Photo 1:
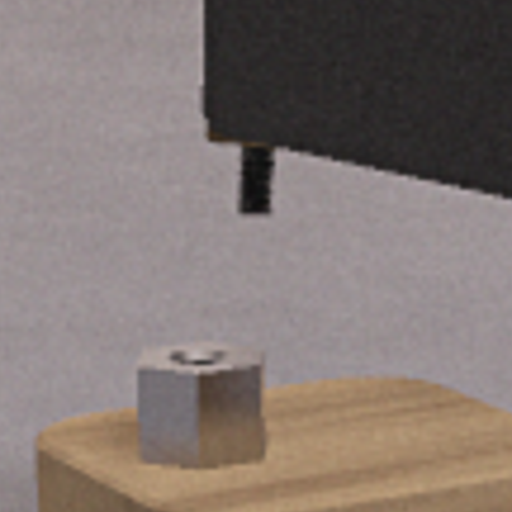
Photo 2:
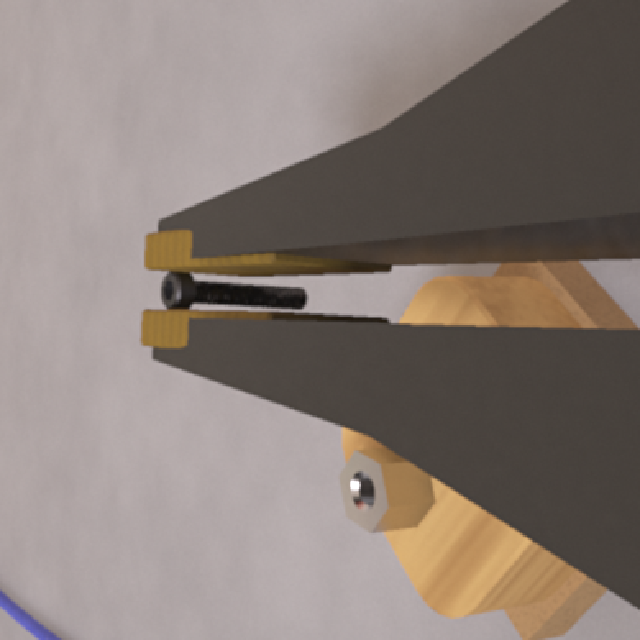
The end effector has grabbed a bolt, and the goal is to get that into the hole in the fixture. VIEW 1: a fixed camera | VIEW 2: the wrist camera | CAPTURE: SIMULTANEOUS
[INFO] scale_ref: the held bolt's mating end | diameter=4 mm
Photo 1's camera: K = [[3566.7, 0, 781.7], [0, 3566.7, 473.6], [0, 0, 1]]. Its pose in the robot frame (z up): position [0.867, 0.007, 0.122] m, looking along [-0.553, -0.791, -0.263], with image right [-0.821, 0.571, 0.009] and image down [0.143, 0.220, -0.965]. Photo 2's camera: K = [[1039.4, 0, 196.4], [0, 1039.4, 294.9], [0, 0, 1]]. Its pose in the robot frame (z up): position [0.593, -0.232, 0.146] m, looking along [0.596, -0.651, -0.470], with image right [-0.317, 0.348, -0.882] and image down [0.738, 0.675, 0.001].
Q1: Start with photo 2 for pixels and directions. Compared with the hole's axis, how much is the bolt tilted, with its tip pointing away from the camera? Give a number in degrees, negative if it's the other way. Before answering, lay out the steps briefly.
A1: Tip at (301, 298)
20 mm back along its center line: (201, 292)
If it were straight, that would be at (198, 299)
The difference has a component of 2.9 px closer to the camera
At about 2.98 px/mm, that's 2.9 / 2.98 = 1.0 mm
Its rear end leans asin(1.0 / 20) = 3° that way, so its tip points farther from the camera
Final answer: 3

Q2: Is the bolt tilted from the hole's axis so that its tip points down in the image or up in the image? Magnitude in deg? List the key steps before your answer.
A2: Tip at (301, 298)
20 mm back along its center line: (201, 292)
If it were straight, that would be at (198, 299)
The difference has a component of 6.0 px up in the image
At about 6.12 px/mm, that's 6.0 / 6.12 = 1.0 mm
Its rear end leans asin(1.0 / 20) = 3° that way, so its tip points down in the image
Final answer: 3 degrees down

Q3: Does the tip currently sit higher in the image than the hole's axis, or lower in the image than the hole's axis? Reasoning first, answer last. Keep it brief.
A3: Tip at (301, 298), hole at (362, 491)
Gap along the axis ≈ 8.2 mm
Pushed straight in, it lands at (340, 298)
Its miss has a component of 193.4 px up in the image
Scale that way ≈ 5.81 px/mm
Offset = 193.4 / 5.81 = 33.3 mm
Final answer: Higher

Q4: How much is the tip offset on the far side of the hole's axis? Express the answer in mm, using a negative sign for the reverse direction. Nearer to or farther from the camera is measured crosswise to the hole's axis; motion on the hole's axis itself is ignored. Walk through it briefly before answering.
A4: Photo 2: tip at (301, 298), hole at (362, 491)
Photo 1: tip at (255, 213), hole at (201, 357)
Let g be the gap along the axis, d the offset away from photo 2's camera, and s the offset downward in photo 2
s ≈ -33.3 mm
In photo 2 it looks 5.9 mm out along the axis: 0.8 g + 0.59 d + 0.07 s = 5.9
In photo 1 it looks 6.4 mm across the axis (right is positive): -0.96 d - 0.27 s = 6.4
Solving: g = 8.3 mm, d = 2.7 mm
Final answer: 2.7

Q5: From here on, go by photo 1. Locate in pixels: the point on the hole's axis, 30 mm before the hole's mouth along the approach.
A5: (190, 62)

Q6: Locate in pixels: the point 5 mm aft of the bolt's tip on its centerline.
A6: (256, 168)

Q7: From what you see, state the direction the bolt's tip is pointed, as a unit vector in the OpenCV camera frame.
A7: [-0.06, 0.97, 0.22]

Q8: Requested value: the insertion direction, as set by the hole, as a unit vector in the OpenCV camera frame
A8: [-0.01, 0.96, 0.26]

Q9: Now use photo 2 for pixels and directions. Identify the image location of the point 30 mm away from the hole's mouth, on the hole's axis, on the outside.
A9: (208, 508)

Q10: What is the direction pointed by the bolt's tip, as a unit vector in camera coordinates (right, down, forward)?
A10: [0.86, 0.05, 0.51]

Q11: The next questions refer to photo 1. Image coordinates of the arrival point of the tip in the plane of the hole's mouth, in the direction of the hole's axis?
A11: (257, 287)
